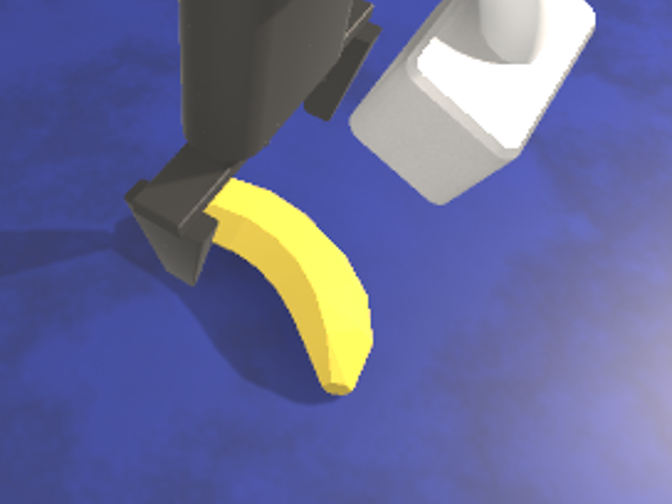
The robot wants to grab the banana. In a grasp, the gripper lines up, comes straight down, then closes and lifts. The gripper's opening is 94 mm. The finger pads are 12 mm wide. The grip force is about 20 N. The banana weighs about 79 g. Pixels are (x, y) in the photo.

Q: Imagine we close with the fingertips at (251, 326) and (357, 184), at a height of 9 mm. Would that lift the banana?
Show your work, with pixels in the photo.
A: Way in: clear.
The fingers overlap it by 22 mm from their tips.
Width at the pads: 37 mm
Once gripped, the pads press on it head-on.
Weight: about 79 g
Center of mass: (275, 255), 10 mm horizontally from the middle of where it's gripped
The pads can hold that.
Answer: Yes
